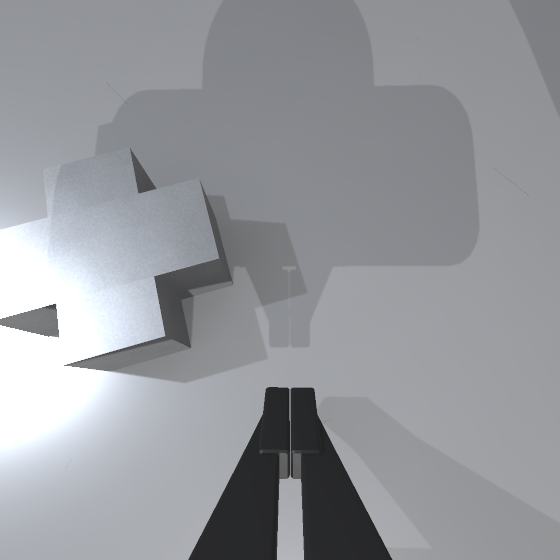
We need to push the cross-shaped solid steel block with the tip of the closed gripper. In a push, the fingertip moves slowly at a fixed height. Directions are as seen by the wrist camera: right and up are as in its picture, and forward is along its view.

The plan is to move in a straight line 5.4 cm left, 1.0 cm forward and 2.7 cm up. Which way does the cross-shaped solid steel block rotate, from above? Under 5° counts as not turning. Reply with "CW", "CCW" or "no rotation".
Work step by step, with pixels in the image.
The push goes from [290, 398] to [124, 306].
In the image, it goes mostly left.
The center of mass is at [119, 261].
The push's line passes below the center of mass.
Pushing left, below the center of mass, turns it clockwise.
Answer: CW

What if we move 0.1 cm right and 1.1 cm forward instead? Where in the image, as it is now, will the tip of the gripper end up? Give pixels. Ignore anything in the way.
[292, 388]
